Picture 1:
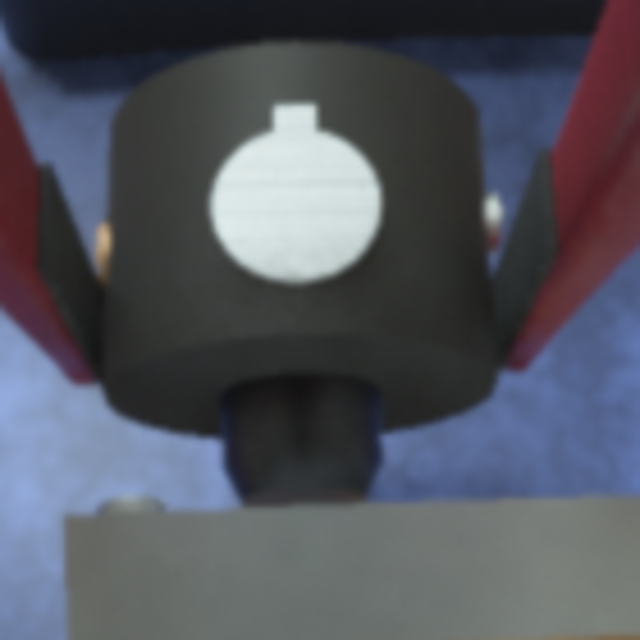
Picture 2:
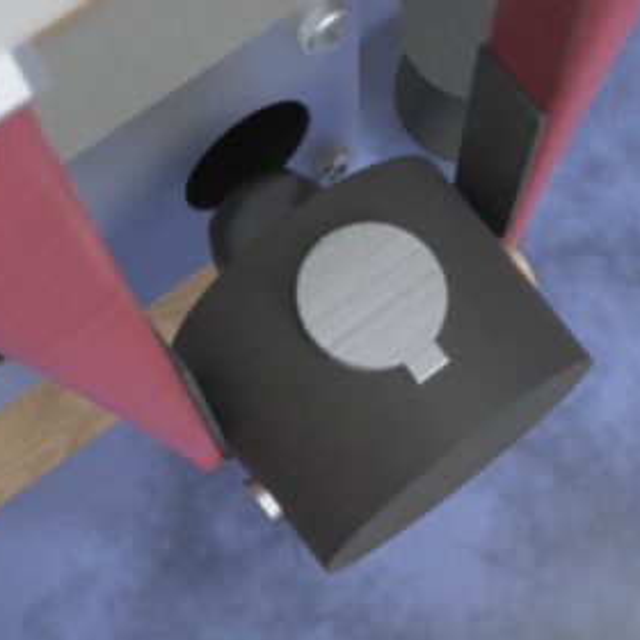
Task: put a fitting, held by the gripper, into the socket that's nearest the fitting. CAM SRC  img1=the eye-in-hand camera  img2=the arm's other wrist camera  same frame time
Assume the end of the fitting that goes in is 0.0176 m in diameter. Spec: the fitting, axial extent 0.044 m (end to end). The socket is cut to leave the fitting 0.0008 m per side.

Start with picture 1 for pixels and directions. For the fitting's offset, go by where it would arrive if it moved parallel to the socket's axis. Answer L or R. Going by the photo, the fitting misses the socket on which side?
R
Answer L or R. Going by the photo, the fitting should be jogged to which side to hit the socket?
L
